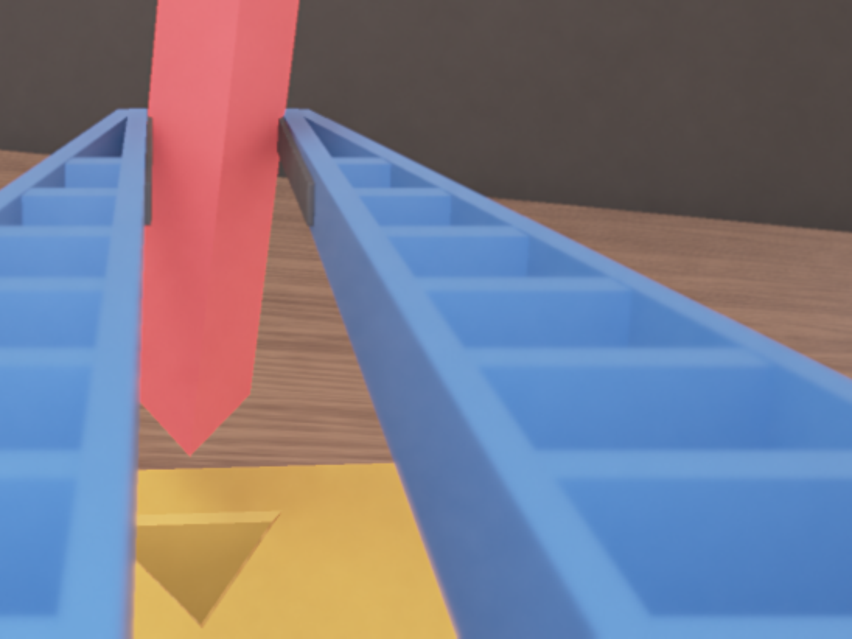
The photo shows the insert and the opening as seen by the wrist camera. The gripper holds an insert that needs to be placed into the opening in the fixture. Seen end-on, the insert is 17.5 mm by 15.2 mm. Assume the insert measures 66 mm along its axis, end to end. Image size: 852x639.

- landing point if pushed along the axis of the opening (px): [187, 483]

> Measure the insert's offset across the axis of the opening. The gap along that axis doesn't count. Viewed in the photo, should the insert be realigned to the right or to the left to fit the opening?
Right

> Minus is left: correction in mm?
1 mm
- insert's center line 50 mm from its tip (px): [226, 50]

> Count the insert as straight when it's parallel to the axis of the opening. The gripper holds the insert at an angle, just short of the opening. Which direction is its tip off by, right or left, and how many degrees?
Left, 5.2 degrees

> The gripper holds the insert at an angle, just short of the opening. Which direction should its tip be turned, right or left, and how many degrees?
Right, 5.2 degrees
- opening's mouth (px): [191, 547]

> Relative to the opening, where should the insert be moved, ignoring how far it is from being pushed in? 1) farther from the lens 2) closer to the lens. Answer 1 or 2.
2

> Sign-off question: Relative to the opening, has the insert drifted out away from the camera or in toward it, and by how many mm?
Out away from the camera, 14 mm

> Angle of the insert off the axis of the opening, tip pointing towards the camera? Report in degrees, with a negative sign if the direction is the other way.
-4.4

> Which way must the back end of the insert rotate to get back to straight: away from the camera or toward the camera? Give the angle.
Away from the camera, 4.4°

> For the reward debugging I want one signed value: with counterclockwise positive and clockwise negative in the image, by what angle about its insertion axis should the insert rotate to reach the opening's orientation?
2.9°

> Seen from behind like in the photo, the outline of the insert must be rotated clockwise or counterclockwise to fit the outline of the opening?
counterclockwise
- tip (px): [187, 409]
